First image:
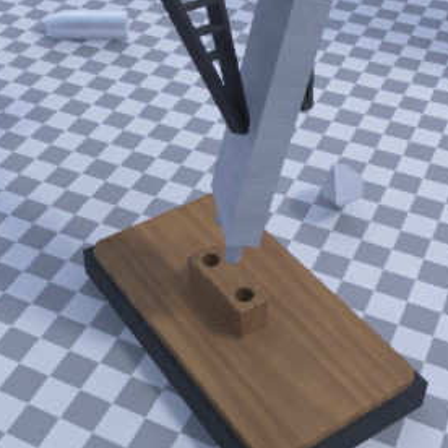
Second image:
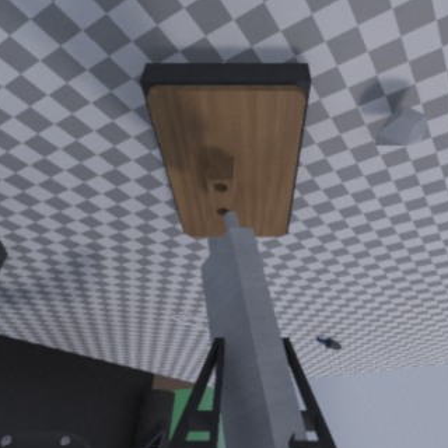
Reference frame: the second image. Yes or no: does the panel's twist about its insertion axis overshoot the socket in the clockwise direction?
Yes
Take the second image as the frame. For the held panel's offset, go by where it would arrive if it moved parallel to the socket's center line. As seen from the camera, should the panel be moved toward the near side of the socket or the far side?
far
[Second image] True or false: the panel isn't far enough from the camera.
True
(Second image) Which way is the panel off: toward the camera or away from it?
Toward the camera, 1.7 mm.
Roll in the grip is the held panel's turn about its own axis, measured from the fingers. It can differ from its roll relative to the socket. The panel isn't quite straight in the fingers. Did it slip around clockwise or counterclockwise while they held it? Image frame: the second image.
It slipped around clockwise, 26 degrees.
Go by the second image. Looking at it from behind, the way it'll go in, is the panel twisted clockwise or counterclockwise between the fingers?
clockwise
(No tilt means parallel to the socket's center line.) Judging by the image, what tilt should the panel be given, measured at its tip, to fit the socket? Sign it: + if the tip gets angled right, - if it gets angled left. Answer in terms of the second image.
13°
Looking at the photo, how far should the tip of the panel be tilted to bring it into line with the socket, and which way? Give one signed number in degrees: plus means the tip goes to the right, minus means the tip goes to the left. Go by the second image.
13°
